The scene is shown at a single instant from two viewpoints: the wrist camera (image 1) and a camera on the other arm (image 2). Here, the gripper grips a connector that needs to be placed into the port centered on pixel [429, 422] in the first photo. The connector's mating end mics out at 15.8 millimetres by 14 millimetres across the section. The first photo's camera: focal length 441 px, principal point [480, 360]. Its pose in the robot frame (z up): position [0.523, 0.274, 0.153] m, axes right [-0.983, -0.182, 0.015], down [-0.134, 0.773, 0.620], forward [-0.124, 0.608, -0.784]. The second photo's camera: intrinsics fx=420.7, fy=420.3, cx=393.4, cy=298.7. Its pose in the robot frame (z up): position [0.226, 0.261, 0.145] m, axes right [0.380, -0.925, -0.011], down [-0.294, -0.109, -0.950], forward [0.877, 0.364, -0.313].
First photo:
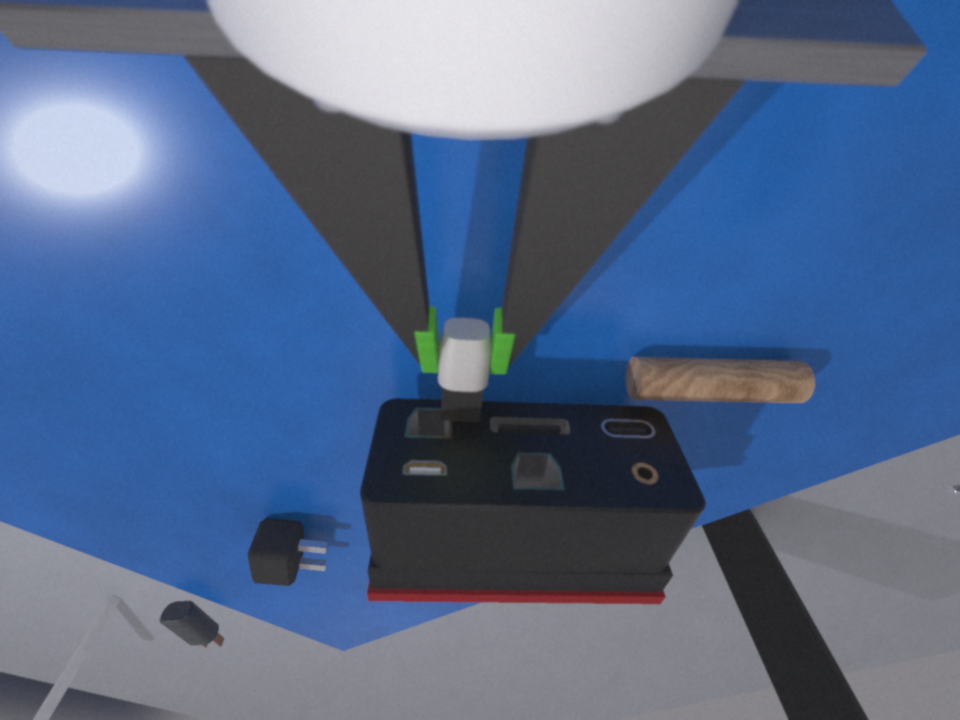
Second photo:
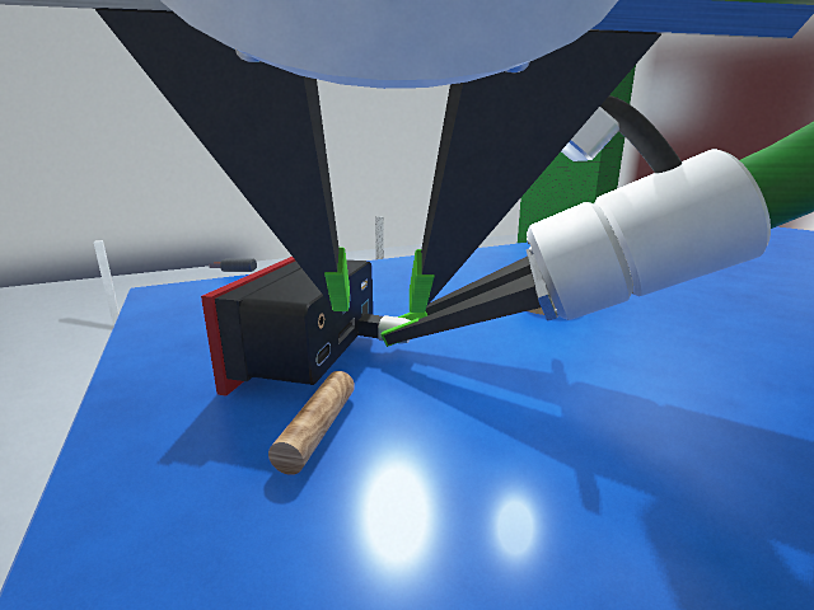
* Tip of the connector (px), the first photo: [460, 410]
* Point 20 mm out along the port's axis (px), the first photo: [429, 385]
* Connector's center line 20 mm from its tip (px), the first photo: [463, 372]
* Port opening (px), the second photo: [365, 311]
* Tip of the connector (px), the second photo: [361, 325]
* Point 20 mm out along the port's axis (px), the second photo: [388, 313]
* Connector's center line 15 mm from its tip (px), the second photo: [379, 327]
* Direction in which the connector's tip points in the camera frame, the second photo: [-0.96, -0.12, 0.26]
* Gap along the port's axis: 0.6 mm
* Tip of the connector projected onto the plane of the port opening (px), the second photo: [360, 324]
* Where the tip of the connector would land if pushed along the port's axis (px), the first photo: [460, 411]
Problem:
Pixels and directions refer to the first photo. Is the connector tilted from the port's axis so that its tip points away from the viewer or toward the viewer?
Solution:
Toward
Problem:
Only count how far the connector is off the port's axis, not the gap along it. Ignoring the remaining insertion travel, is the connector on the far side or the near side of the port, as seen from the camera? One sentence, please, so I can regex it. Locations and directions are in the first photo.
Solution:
It is on the far side.
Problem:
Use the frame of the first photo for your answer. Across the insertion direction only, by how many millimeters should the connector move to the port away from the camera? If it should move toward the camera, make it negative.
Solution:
-6.7 mm
